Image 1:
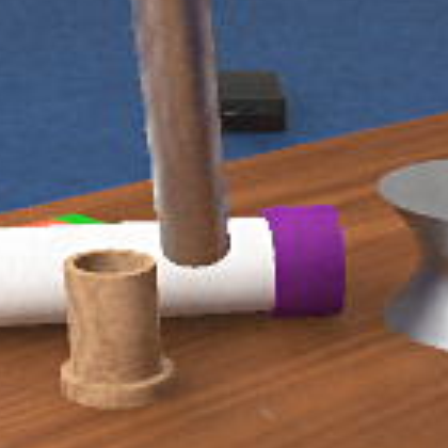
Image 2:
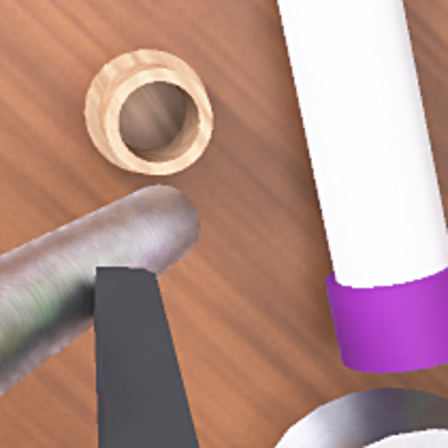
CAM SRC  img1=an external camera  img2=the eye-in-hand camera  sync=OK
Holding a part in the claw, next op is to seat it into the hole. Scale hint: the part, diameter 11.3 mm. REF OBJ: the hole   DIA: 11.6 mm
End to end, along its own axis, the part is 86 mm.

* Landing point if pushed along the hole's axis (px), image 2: (158, 221)
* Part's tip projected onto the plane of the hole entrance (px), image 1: (196, 264)
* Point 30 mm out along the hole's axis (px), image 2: (184, 144)
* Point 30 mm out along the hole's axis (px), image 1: (95, 74)
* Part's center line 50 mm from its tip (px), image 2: (46, 293)
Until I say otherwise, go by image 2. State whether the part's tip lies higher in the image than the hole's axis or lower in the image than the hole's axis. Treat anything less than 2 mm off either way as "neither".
Lower
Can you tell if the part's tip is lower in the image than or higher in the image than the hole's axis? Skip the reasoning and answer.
Lower
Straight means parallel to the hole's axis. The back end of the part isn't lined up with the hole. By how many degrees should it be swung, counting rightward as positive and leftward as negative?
+19°
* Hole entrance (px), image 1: (109, 262)
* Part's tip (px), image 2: (160, 225)
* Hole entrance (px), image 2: (159, 122)
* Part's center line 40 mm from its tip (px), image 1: (172, 21)
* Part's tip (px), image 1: (195, 246)
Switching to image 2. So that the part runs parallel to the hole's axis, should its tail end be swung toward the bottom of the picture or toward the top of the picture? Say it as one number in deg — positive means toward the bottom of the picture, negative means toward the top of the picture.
1
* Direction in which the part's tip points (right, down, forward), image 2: [0.35, -0.15, 0.92]
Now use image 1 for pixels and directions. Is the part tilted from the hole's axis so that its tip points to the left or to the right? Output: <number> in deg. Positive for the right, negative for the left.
3
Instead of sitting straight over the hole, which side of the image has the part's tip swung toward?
Right
